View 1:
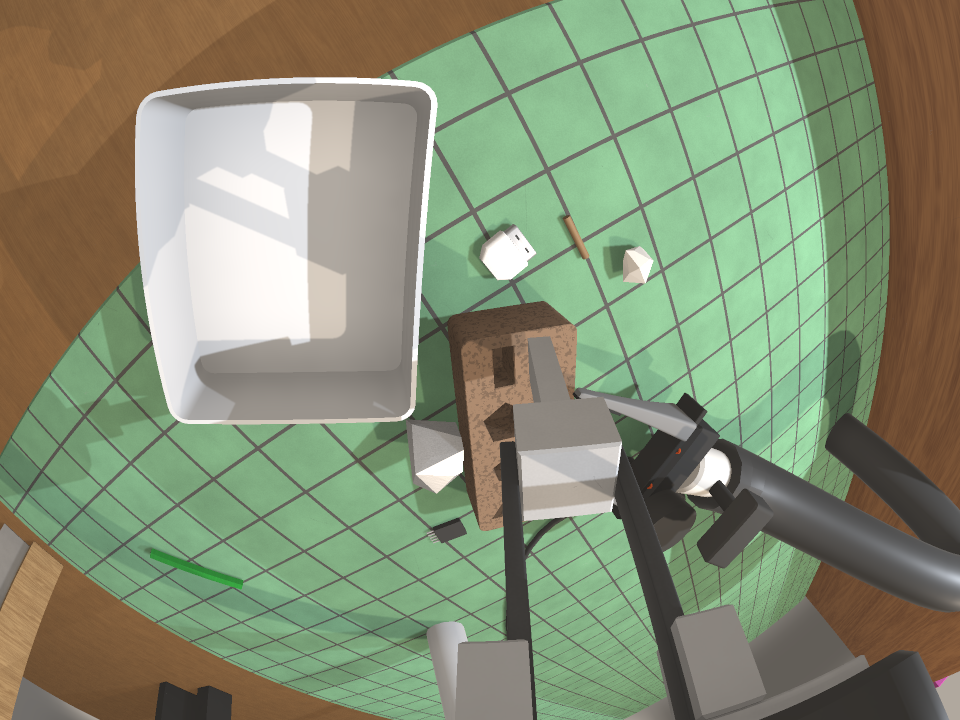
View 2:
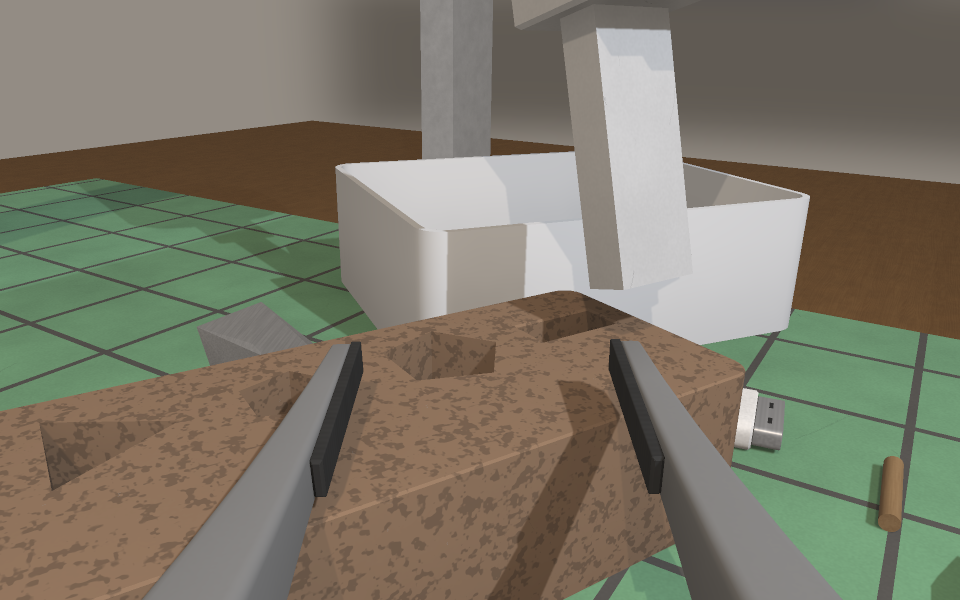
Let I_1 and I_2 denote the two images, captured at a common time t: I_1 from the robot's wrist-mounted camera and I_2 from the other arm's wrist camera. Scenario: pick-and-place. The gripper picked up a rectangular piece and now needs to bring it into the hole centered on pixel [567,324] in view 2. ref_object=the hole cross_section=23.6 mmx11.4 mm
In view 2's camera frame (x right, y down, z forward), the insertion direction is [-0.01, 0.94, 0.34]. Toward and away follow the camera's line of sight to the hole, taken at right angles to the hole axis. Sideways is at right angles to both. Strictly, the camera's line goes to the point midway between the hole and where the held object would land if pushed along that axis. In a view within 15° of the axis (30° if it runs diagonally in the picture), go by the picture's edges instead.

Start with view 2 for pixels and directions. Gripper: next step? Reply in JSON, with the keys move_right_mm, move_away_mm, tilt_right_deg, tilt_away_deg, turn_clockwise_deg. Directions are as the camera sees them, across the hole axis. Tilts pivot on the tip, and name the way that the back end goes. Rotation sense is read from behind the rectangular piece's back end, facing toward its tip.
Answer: {"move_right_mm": -17.3, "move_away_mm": 3.8, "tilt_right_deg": 10, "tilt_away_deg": -11, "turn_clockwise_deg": 2}
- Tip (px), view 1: (539, 358)
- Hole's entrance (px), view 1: (504, 368)
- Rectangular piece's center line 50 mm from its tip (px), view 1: (553, 416)
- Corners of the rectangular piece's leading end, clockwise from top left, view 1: (527, 337), (550, 336), (550, 377), (529, 379)
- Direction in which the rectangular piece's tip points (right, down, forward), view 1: [0.01, -0.47, 0.88]
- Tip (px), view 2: (642, 281)
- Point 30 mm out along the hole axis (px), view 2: (574, 208)
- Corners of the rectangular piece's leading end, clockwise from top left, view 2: (590, 288), (658, 273), (693, 273), (623, 290)
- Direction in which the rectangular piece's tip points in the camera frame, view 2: [0.13, 0.98, 0.13]
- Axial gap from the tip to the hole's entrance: 14.0 mm
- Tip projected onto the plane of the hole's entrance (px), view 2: (636, 335)
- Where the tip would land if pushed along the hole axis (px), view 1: (529, 346)
